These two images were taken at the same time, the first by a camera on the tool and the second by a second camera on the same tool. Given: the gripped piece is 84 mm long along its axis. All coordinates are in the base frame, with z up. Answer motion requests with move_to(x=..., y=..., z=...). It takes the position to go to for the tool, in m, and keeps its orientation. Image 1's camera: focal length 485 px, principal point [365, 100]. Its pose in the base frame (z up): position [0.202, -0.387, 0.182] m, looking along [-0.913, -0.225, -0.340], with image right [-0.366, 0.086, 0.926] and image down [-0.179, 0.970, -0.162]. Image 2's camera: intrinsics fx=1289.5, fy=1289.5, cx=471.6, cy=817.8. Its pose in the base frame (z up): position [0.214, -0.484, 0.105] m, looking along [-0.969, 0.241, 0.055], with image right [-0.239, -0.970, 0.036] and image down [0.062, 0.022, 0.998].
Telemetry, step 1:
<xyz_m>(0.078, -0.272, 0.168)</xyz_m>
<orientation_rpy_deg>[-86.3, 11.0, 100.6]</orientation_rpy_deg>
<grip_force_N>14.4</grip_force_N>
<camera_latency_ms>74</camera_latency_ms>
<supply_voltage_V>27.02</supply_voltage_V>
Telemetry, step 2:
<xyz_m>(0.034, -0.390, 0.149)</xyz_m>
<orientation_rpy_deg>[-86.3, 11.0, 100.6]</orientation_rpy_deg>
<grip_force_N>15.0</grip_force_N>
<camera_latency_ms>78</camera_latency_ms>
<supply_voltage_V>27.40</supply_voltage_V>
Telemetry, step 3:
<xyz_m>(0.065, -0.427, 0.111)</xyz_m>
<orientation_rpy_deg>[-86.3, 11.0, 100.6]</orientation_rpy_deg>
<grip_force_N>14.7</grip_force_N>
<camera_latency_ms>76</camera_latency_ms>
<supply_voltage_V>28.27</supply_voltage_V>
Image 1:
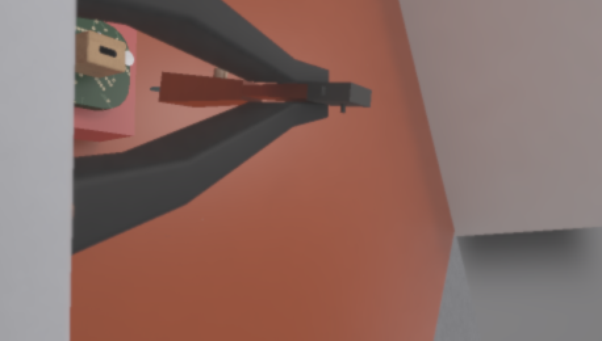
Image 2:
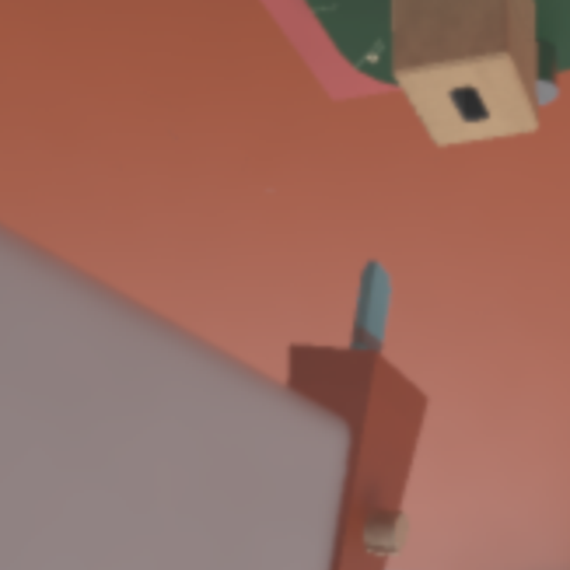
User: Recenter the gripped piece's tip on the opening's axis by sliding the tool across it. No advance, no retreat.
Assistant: move_to(x=0.076, y=-0.441, z=0.111)
